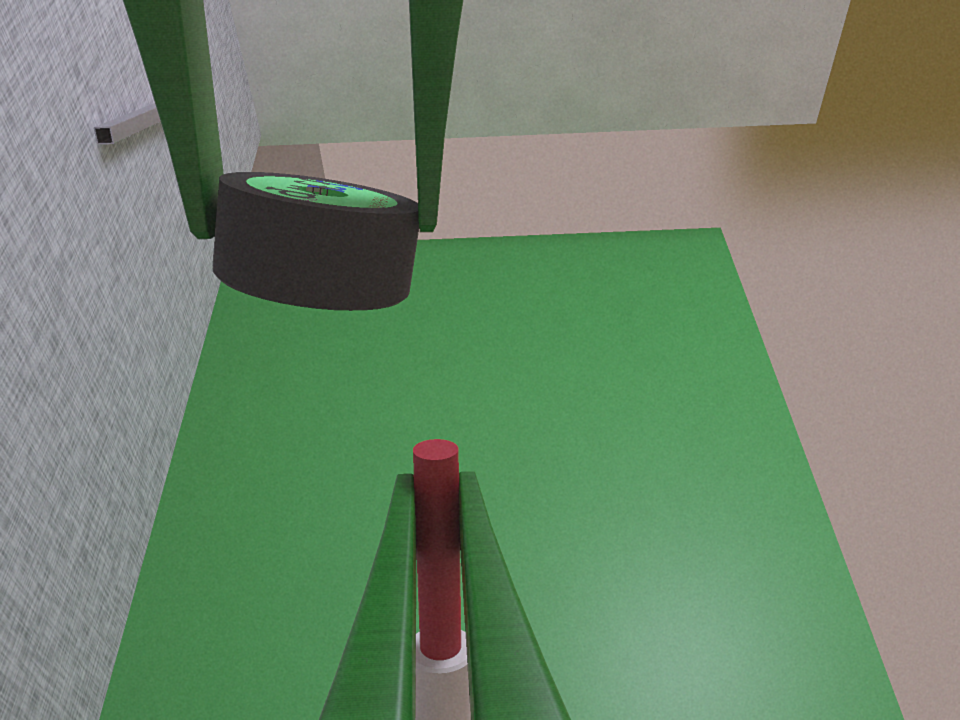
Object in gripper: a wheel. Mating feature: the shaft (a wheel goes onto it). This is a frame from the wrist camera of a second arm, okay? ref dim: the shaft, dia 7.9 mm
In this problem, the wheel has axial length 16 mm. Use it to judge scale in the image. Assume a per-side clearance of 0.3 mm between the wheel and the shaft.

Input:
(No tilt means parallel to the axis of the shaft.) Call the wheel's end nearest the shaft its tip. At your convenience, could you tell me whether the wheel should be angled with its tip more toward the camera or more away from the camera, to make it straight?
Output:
Away
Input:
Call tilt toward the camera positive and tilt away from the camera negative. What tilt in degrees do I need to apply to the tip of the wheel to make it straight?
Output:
-2°
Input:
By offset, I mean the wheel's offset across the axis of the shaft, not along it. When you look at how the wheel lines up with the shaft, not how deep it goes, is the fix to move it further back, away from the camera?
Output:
No
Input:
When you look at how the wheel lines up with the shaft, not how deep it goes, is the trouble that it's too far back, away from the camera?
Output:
Yes
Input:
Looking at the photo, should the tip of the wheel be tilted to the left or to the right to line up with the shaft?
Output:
To the right.
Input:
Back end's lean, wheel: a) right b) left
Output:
a
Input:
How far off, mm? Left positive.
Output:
20 mm
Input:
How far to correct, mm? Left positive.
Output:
-20 mm
